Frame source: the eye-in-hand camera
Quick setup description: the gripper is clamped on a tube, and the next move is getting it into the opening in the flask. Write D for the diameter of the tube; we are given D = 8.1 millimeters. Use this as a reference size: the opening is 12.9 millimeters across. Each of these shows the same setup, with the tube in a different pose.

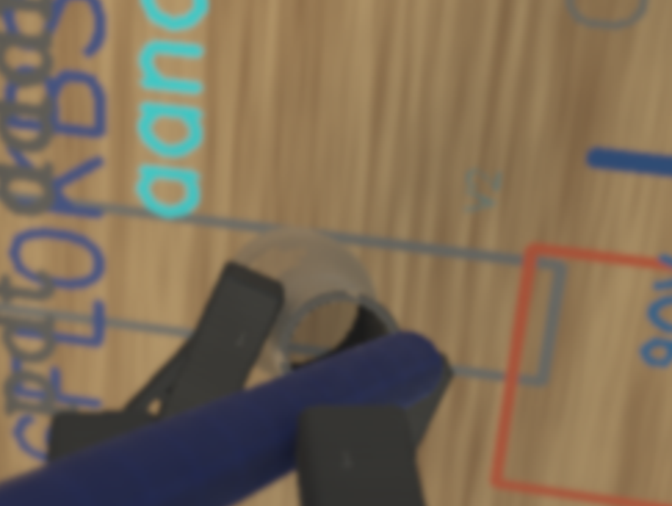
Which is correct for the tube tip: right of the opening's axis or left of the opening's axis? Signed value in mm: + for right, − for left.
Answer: 6
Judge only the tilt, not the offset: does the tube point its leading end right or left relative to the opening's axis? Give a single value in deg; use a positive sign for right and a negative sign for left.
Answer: 22
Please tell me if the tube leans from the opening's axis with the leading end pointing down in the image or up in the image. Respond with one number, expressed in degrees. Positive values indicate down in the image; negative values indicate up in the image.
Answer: 0
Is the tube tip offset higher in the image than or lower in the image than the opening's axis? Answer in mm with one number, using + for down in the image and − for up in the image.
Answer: 0
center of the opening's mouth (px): (342, 354)
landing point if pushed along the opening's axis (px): (393, 353)
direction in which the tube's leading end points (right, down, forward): [0.37, 0.00, 0.93]

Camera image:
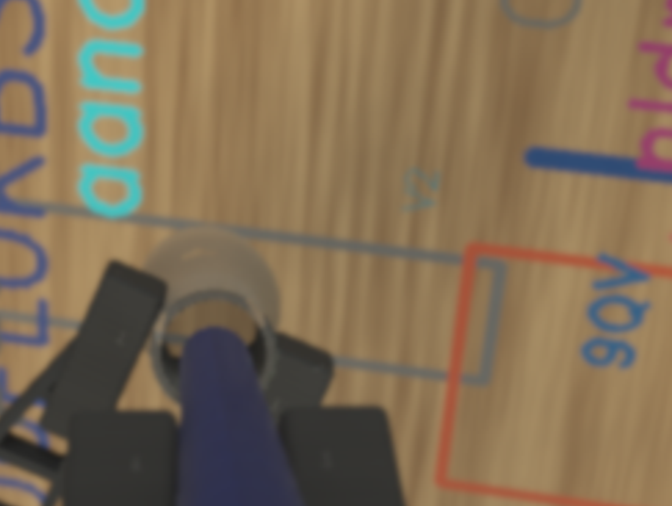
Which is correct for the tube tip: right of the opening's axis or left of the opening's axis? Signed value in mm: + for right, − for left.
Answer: 0
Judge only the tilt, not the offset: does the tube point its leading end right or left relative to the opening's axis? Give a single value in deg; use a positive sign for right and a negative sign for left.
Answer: 0
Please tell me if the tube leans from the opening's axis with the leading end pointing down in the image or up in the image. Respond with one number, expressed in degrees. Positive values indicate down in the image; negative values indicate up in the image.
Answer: 0
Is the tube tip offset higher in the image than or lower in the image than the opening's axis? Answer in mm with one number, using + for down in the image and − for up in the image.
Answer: 0
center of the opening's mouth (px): (213, 353)
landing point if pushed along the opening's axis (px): (213, 353)
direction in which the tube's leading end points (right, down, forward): [-0.01, 0.00, 1.00]

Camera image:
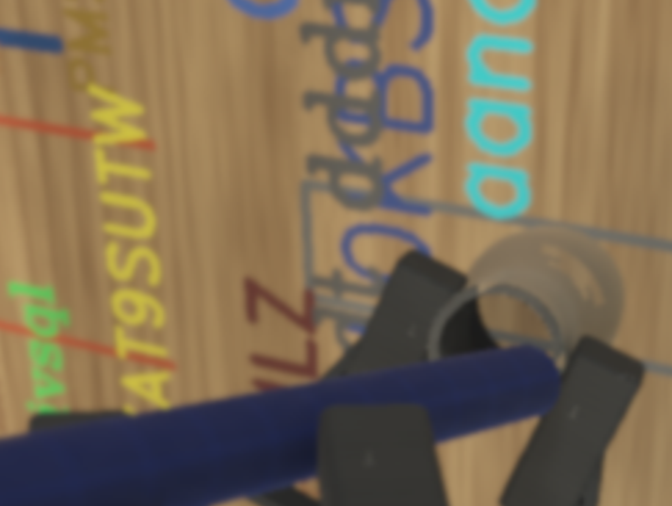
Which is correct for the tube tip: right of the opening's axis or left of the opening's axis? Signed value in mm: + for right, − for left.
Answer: 4
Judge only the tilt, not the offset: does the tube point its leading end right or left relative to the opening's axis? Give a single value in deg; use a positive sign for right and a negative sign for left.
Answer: 18
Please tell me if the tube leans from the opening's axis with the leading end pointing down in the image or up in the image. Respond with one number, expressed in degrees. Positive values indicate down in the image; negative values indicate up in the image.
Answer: 1
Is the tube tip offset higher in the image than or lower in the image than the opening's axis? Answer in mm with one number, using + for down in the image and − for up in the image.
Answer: 3
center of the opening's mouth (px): (494, 350)
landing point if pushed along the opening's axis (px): (530, 374)
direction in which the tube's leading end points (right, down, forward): [0.58, 0.02, 0.82]

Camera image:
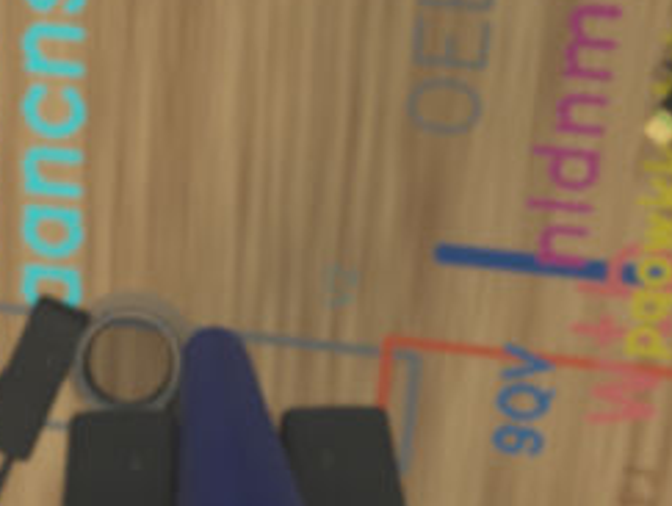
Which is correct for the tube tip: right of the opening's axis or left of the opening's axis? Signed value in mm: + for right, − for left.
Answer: 10
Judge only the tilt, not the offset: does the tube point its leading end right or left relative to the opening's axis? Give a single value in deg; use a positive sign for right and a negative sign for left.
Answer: 2
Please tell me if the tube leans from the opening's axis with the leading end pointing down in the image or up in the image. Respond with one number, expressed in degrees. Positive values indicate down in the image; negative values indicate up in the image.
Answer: -6
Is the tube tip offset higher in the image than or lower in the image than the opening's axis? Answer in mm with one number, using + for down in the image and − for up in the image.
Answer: -1
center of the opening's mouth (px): (128, 362)
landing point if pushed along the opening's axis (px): (202, 356)
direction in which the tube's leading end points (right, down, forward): [-0.01, 0.00, 1.00]

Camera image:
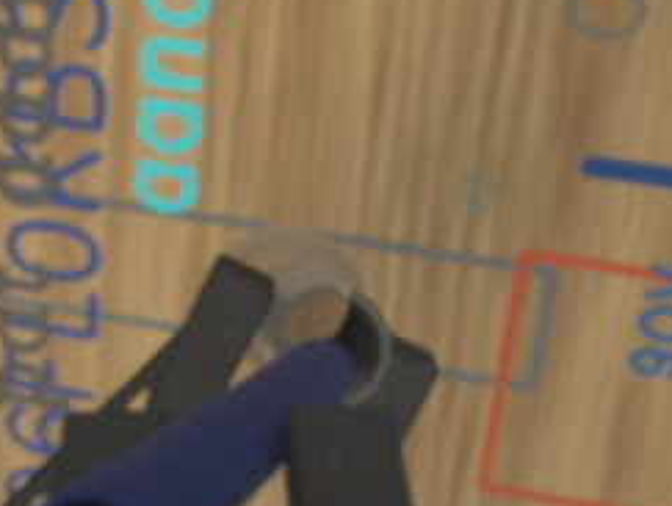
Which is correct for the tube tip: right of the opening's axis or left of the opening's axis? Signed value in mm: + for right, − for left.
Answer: -2
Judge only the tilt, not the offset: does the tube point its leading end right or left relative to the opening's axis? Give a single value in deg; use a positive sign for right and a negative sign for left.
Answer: 12
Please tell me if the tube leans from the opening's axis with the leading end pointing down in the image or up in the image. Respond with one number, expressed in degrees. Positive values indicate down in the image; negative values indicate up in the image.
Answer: 1
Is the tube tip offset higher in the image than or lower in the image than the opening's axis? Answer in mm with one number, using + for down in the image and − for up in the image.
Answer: 2
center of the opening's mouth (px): (329, 348)
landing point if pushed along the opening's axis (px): (311, 360)
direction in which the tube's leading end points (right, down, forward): [0.20, 0.02, 0.98]

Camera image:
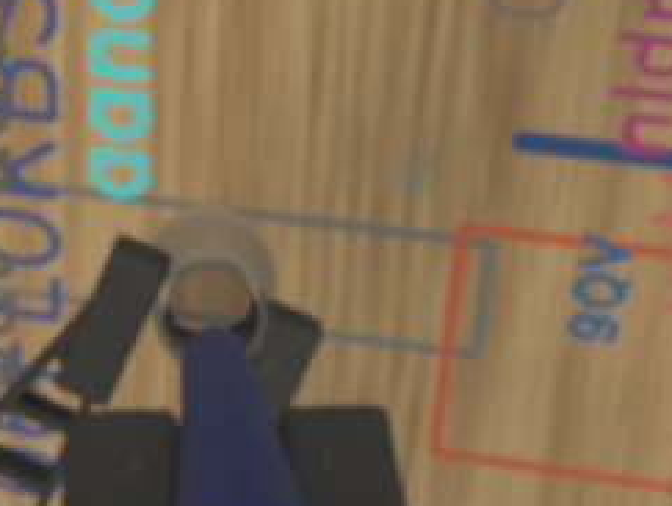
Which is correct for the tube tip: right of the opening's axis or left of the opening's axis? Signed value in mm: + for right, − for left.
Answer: 0
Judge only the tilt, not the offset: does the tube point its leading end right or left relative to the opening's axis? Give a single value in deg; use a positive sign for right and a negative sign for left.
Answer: 0
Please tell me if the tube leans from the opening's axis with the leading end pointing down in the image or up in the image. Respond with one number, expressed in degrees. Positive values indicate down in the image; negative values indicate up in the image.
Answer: 1
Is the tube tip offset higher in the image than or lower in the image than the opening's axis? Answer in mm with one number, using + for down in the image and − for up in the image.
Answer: 2
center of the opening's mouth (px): (211, 317)
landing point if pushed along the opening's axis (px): (212, 332)
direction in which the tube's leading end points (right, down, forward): [-0.01, 0.00, 1.00]

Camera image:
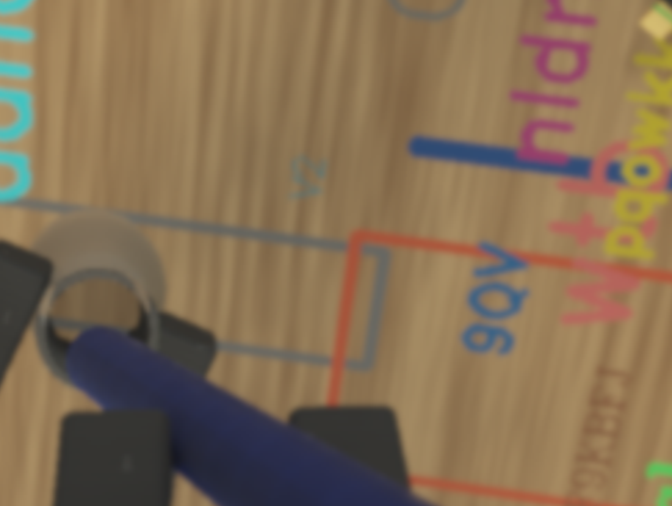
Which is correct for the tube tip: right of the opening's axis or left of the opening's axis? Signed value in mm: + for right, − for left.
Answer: 0
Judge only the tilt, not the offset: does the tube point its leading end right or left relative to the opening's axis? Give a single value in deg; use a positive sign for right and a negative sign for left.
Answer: -9
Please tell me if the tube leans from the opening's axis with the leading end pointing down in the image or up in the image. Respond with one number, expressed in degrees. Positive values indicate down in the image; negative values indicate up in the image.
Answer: 0
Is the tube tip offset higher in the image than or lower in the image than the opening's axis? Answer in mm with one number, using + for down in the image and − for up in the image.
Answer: 2
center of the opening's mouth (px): (97, 331)
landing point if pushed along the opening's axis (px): (99, 349)
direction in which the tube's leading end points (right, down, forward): [-0.24, 0.00, 0.97]

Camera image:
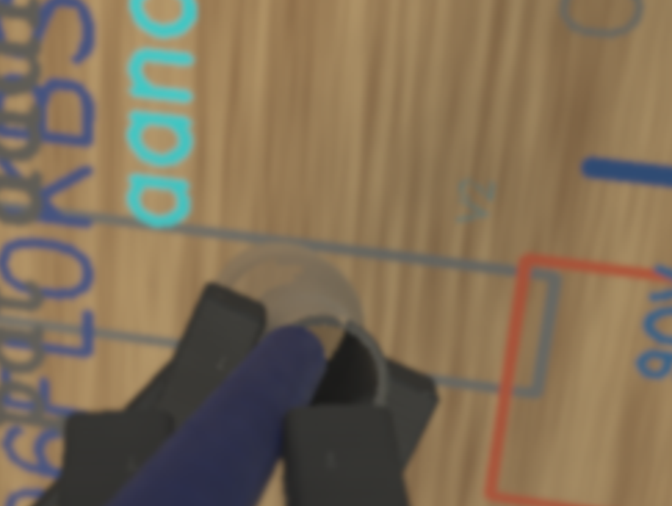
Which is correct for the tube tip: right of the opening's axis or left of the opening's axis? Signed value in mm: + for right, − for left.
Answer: -4
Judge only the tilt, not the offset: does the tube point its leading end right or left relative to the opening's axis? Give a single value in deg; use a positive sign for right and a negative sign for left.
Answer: 9
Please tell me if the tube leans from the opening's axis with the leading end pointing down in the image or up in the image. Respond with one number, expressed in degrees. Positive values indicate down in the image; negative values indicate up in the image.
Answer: 0
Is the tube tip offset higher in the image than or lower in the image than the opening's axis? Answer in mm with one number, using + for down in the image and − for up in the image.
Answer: -3
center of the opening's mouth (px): (324, 380)
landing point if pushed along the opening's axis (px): (289, 356)
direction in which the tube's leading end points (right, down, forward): [0.14, 0.00, 0.99]
